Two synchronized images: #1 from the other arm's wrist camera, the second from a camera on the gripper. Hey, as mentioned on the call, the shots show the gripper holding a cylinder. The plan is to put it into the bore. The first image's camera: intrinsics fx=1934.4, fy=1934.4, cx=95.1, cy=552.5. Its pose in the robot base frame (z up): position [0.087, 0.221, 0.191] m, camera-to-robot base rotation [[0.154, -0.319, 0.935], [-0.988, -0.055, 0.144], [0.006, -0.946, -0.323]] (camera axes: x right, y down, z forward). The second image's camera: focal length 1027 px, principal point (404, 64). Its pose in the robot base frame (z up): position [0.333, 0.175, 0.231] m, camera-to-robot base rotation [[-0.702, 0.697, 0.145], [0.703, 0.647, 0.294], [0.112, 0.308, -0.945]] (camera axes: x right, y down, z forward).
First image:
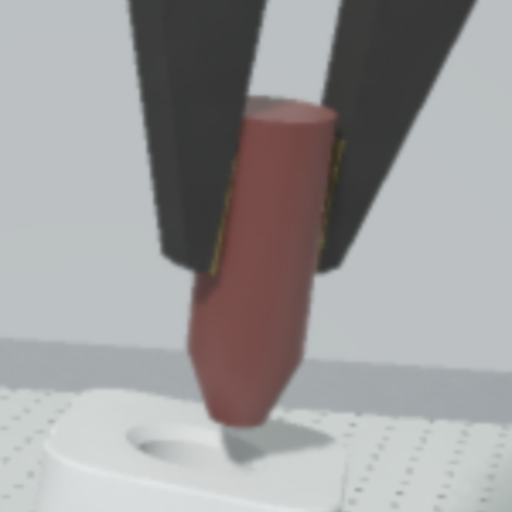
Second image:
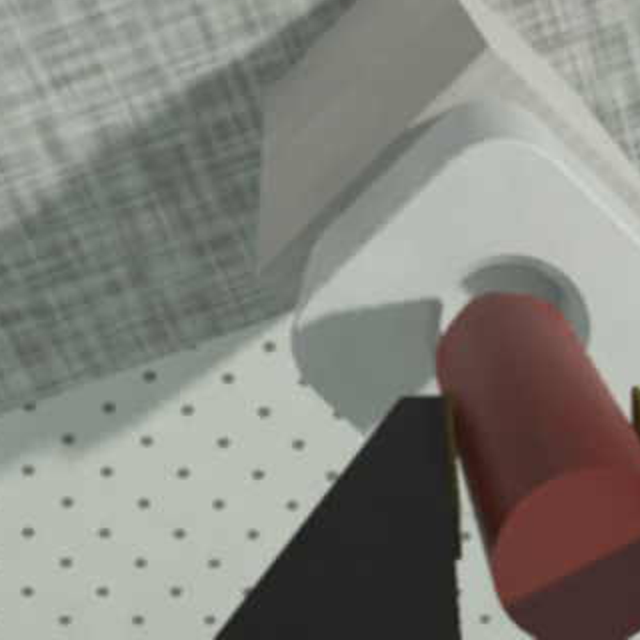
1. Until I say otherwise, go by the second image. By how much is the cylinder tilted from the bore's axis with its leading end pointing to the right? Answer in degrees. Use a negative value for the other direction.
-6
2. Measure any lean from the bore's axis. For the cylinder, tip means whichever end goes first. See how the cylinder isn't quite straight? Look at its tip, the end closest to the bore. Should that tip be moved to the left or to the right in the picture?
Right
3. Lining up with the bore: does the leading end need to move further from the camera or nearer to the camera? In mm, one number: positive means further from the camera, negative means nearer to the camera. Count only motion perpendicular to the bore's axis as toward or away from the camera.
4.6
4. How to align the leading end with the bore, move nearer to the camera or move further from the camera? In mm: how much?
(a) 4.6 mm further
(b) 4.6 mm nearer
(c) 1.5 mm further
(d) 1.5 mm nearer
a
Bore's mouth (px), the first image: (197, 447)
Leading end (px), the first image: (237, 417)
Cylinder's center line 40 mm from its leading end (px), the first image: (268, 151)
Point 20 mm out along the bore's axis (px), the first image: (222, 319)
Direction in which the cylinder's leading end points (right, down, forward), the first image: [-0.08, 0.91, 0.41]
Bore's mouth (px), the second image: (508, 331)
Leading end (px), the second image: (490, 323)
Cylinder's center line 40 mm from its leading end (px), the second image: (573, 516)
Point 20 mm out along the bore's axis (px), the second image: (525, 409)
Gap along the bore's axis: 6.0 mm
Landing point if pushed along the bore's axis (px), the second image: (487, 303)
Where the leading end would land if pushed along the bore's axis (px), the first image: (229, 455)
